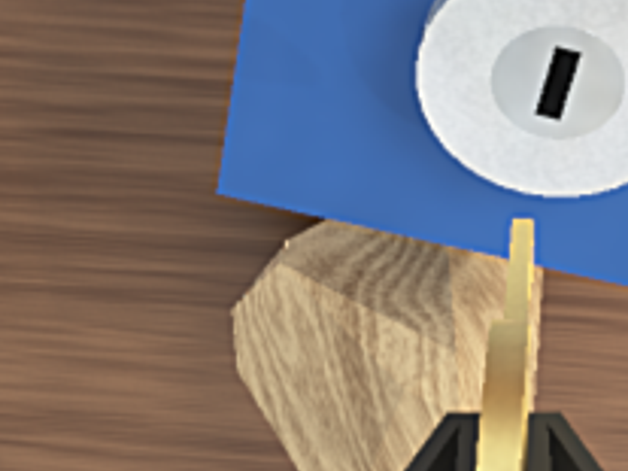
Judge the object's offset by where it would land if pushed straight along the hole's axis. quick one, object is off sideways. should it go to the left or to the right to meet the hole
to the right
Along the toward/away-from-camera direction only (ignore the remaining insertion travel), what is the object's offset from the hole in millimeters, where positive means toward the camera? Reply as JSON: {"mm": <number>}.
{"mm": -13.7}
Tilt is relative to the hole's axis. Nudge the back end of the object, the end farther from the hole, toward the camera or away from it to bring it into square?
Away from it
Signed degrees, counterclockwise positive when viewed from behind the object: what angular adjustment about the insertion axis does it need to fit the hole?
-13
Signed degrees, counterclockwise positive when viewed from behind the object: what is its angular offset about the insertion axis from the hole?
+13
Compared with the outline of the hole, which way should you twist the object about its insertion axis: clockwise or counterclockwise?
Twist it clockwise.
